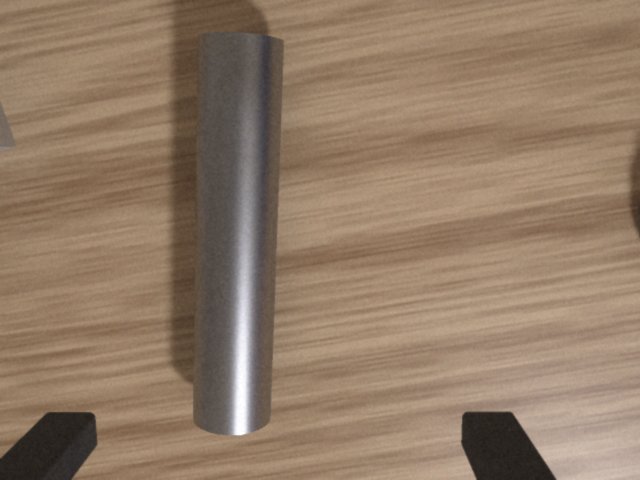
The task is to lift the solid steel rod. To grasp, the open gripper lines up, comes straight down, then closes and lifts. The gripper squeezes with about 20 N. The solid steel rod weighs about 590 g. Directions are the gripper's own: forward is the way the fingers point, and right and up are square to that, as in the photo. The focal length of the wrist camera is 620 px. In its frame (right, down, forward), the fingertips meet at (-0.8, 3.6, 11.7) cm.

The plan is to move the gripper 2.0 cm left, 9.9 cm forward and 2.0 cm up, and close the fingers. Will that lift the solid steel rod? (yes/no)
yes

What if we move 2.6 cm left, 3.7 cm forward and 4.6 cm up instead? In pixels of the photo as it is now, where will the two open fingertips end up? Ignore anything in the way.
(34, 175) and (325, 173)

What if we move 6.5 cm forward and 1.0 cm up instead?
(177, 291) and (414, 290)
